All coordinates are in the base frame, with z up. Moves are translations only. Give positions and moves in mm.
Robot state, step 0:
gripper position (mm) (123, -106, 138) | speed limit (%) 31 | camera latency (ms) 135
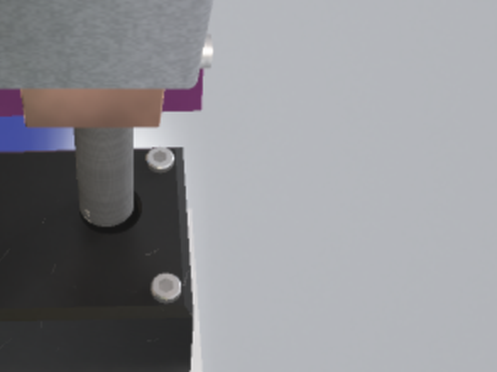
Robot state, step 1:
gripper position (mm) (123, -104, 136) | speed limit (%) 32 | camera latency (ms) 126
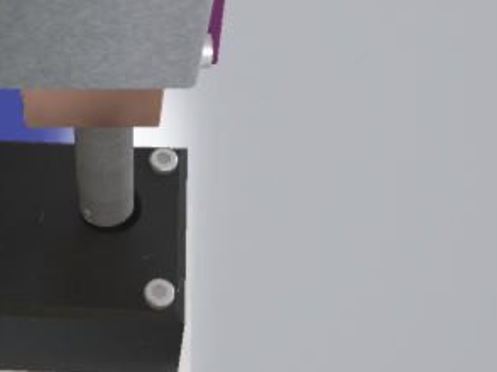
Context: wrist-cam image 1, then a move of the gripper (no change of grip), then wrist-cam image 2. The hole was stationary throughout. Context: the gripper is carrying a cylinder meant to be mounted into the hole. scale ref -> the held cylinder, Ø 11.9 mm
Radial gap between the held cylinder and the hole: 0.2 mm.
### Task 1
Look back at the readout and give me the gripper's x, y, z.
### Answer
(123, -104, 136)

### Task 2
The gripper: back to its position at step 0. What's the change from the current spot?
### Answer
(0, -2, 2)

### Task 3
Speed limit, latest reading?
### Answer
32%
